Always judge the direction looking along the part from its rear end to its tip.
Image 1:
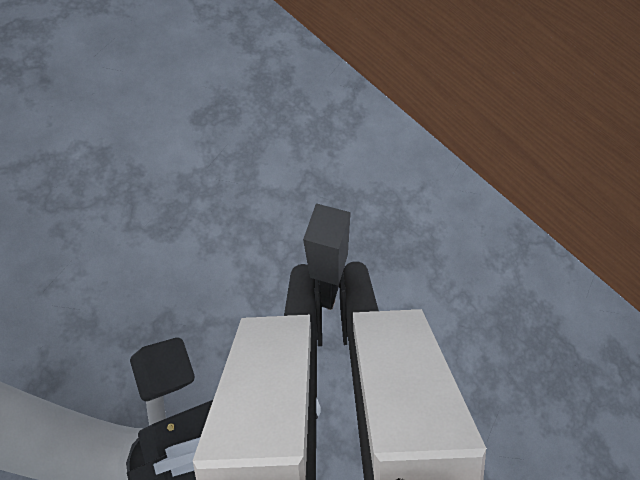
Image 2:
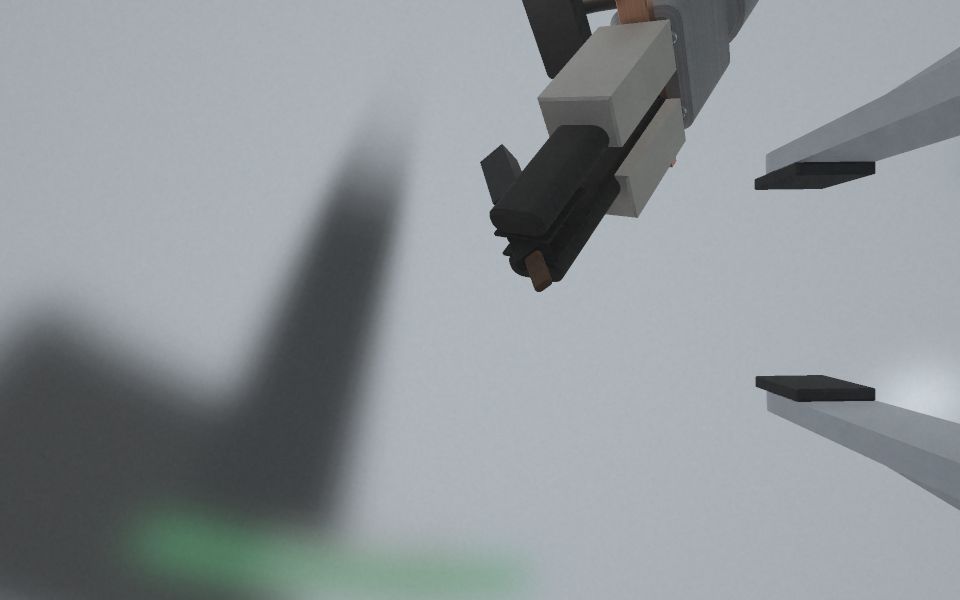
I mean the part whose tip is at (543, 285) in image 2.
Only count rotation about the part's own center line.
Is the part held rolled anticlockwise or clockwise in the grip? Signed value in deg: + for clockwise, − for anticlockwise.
20
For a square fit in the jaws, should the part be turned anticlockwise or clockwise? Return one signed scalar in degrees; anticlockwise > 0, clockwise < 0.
20
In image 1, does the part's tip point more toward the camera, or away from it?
away
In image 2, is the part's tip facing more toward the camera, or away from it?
toward
